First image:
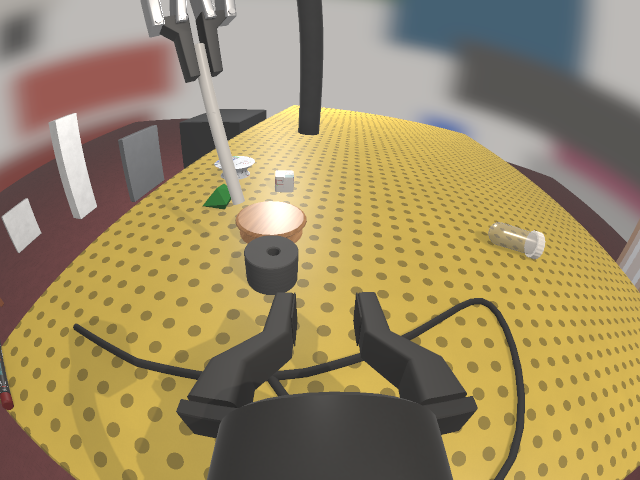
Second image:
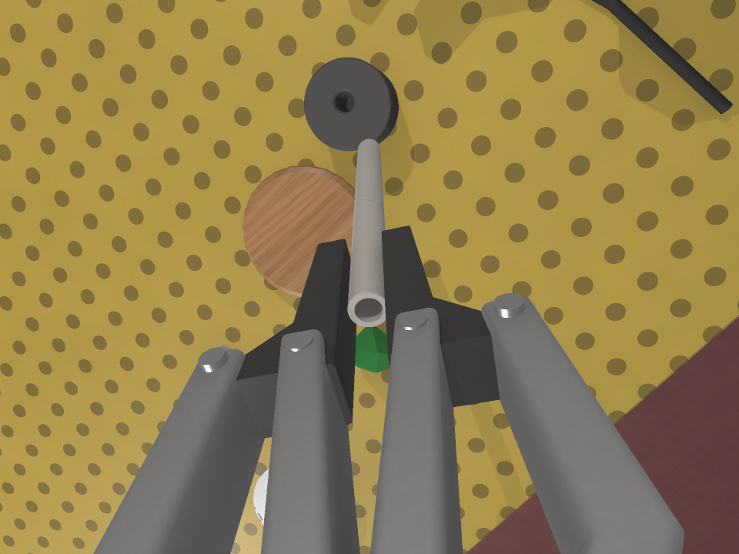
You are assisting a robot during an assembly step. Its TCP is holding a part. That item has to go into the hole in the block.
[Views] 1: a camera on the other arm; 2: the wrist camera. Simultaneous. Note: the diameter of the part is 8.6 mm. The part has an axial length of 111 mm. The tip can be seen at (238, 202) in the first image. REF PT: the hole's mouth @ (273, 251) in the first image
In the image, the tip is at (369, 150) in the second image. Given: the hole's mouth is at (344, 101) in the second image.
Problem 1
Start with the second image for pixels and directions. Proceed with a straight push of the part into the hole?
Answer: Not yet. Tilt the part's tail end 10 degrees to the left and 15 degrees toward the top of the picture, pivoting on its tip. Shift the part 17.2 mm to the left and 19.7 mm toward the top of the picture. Then guide it straight in.

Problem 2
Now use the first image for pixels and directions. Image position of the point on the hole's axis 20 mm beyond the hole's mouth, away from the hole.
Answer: (273, 227)

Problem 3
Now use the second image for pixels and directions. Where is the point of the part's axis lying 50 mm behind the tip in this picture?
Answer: (369, 198)

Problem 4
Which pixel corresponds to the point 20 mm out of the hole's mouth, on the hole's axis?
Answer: (333, 98)

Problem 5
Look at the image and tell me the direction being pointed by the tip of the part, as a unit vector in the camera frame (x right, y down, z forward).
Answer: [0.00, -0.50, 0.87]

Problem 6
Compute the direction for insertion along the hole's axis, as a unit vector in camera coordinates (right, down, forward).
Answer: [0.18, -0.26, 0.95]

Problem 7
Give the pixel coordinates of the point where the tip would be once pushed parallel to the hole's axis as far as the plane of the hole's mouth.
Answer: (382, 148)

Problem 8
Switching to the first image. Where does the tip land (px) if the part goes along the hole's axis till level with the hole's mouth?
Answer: (242, 241)

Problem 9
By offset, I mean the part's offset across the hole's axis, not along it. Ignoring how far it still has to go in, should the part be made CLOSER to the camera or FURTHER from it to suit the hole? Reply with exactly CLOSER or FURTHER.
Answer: CLOSER

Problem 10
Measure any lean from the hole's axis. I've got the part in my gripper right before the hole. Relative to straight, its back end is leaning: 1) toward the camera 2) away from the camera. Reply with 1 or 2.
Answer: 2
